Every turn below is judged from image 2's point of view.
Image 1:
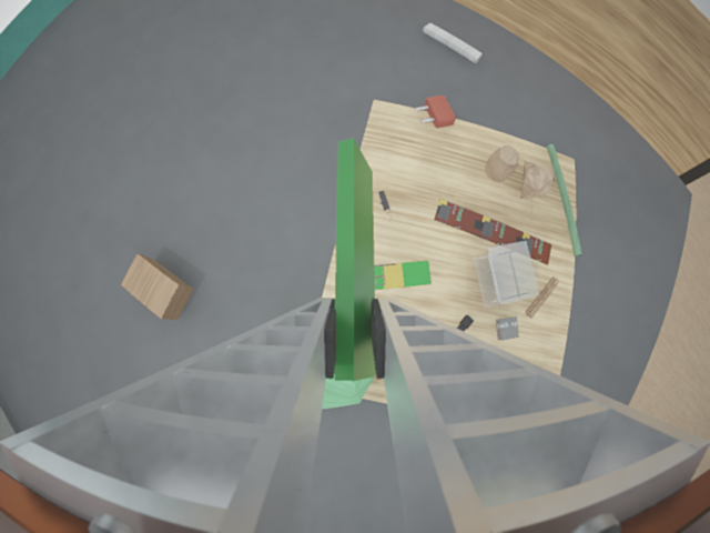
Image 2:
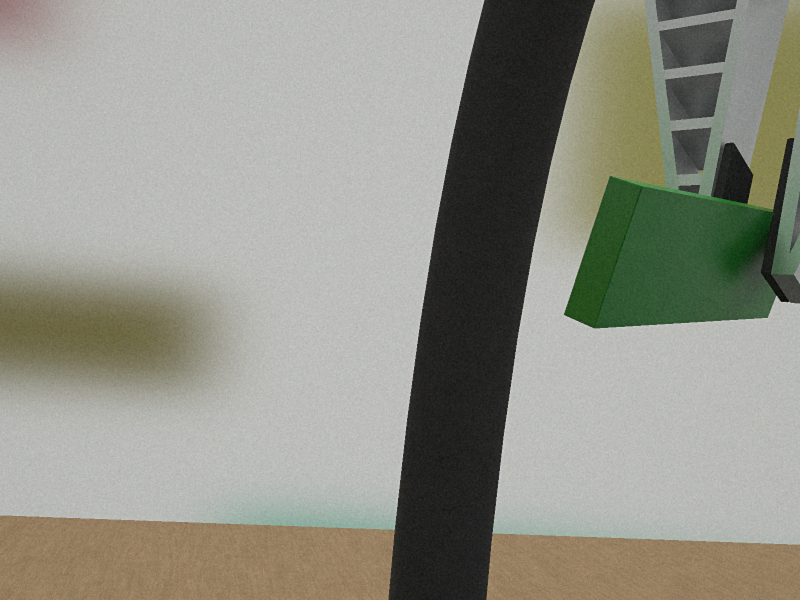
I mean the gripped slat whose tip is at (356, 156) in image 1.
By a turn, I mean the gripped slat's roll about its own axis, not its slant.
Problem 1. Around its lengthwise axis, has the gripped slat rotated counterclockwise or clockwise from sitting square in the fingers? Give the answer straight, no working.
Clockwise
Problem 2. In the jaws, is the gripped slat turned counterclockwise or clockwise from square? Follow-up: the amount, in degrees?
Clockwise, 19 degrees
